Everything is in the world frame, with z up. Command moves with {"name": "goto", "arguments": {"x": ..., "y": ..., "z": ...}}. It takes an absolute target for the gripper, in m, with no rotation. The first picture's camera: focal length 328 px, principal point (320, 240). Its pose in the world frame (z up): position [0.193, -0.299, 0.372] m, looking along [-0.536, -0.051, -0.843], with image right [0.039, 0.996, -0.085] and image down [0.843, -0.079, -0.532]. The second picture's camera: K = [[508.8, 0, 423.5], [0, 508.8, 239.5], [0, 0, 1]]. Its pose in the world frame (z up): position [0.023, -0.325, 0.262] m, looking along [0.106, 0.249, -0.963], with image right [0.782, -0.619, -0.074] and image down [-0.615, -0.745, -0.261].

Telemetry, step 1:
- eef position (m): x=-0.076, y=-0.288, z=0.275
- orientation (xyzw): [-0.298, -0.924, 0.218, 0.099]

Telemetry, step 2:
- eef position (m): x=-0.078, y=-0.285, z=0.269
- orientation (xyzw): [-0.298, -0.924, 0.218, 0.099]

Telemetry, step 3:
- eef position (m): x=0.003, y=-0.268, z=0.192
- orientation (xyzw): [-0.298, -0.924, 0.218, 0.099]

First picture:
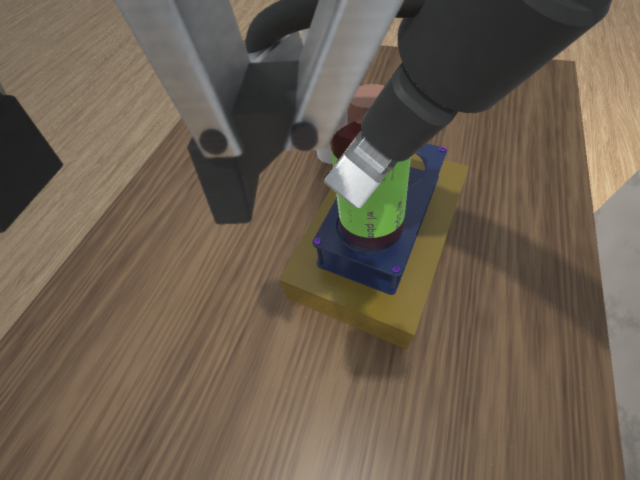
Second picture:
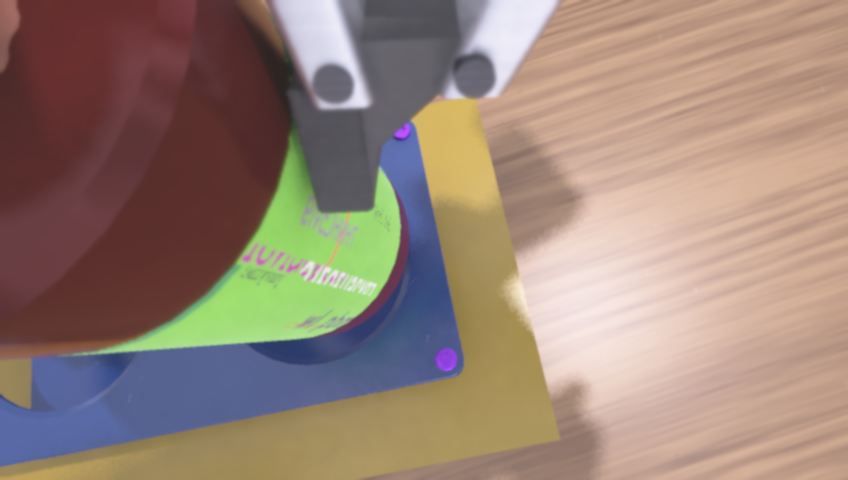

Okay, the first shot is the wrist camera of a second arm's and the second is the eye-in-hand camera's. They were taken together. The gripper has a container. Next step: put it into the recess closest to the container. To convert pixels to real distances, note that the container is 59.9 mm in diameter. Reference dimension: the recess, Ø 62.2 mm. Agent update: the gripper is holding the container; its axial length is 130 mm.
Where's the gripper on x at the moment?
0.003 m
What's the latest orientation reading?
[-0.298, -0.924, 0.218, 0.099]
